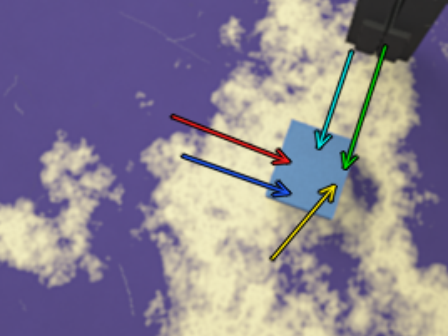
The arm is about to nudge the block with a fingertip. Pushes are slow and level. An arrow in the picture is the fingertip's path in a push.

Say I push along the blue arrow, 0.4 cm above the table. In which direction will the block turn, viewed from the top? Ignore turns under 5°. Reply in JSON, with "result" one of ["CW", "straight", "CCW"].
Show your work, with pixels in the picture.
The push goes from (183, 156) to (288, 193).
In the picture, it goes mostly right.
The center of mass is at (310, 170).
The push's line passes below the center of mass.
Pushing right, below the center of mass, turns it counterclockwise.
Answer: {"result": "CCW"}
